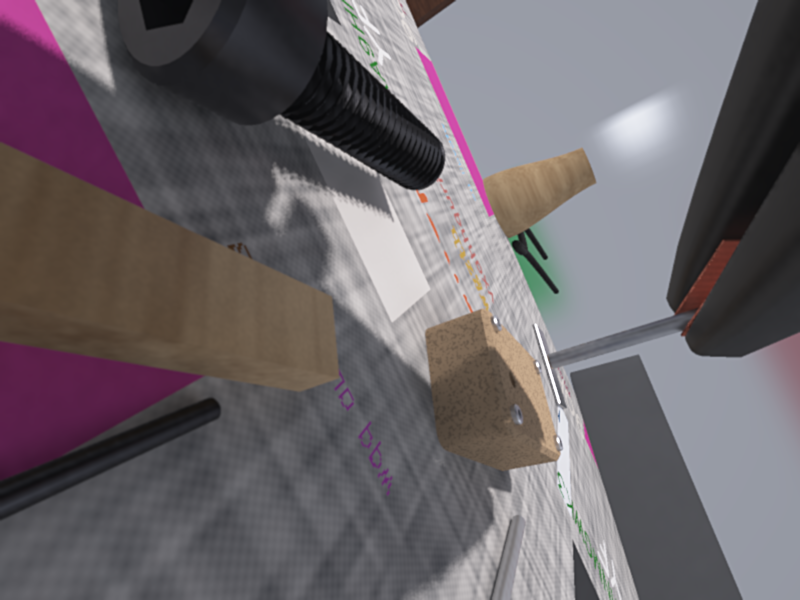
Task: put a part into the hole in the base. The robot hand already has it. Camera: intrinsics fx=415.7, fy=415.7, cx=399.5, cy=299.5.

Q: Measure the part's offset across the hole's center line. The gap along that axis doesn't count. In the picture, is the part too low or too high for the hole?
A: It's too high in the picture.
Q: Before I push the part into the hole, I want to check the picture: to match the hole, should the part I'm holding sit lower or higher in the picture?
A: lower
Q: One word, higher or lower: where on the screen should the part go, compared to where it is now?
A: lower
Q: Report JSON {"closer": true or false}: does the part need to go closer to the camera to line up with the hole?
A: {"closer": true}
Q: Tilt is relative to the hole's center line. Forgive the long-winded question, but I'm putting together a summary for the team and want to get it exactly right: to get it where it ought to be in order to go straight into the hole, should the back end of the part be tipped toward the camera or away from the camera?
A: Toward
